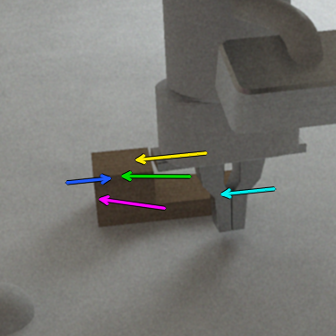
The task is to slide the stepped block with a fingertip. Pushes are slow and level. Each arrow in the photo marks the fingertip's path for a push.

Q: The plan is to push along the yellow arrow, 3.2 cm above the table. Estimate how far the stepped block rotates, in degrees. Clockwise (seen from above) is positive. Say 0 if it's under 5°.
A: -8
